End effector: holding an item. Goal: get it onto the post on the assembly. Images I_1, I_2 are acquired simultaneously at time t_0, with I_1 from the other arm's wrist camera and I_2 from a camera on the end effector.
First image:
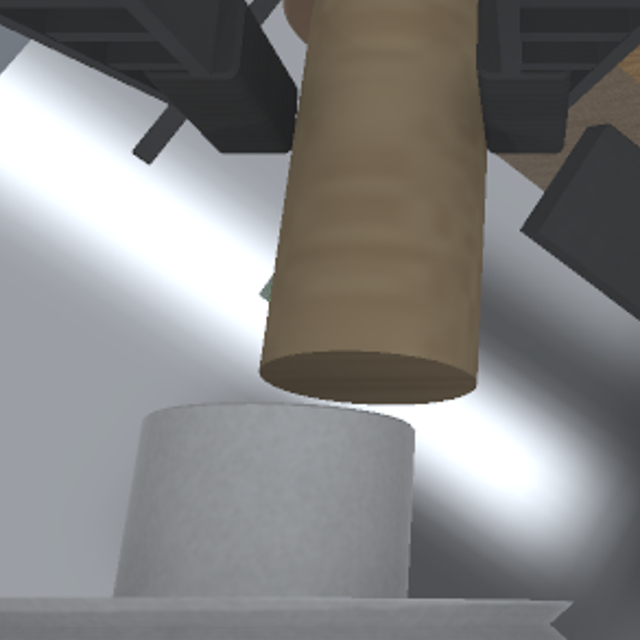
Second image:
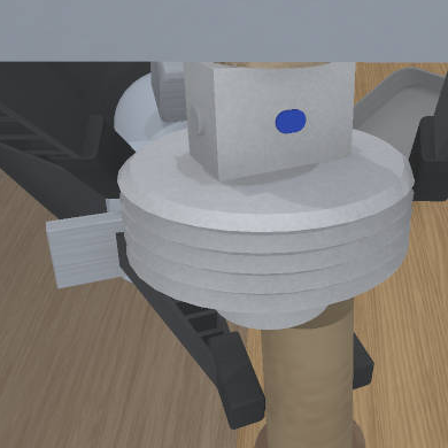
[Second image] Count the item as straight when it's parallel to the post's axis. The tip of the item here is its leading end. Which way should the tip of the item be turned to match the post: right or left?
Right
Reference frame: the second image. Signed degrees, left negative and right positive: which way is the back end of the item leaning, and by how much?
+2°
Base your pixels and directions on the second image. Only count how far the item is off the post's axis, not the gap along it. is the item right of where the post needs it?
no
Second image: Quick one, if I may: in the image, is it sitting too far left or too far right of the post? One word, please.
left
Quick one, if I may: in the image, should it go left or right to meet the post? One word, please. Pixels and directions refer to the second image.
right
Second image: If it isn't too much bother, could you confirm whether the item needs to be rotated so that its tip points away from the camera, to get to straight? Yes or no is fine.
No
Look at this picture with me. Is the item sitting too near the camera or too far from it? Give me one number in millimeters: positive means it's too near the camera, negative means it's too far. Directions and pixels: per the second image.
+3 mm
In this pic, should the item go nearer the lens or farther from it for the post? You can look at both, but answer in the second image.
Farther
